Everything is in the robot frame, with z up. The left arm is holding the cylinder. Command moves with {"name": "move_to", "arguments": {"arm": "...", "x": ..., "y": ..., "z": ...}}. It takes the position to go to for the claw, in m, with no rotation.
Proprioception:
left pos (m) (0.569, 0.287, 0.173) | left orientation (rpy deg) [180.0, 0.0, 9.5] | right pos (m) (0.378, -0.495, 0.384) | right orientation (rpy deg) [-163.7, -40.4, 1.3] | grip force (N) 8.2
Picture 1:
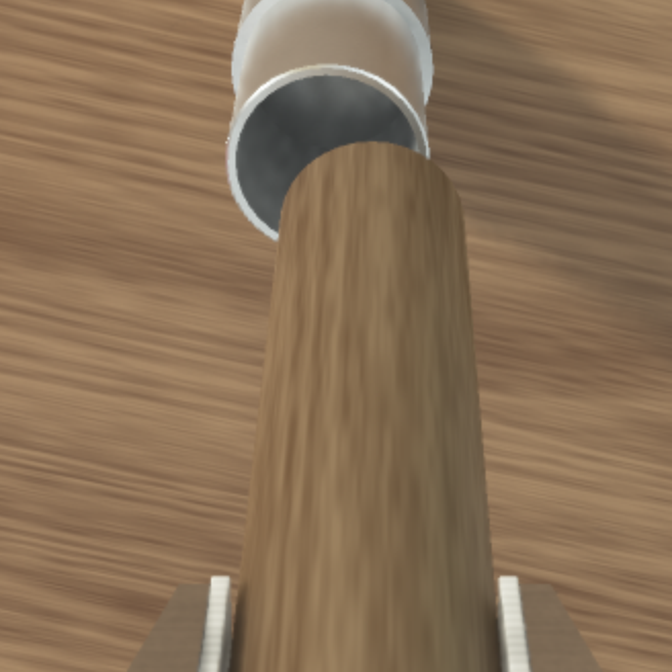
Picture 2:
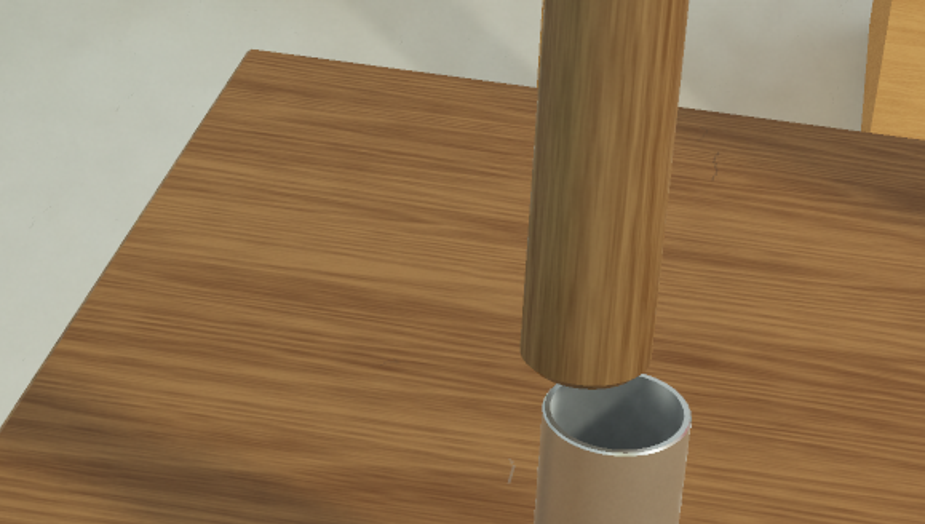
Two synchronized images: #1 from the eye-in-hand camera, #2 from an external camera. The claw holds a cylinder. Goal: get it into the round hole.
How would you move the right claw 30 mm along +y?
{"name": "move_to", "arguments": {"arm": "right", "x": 0.378, "y": -0.465, "z": 0.384}}
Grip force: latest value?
8.2 N
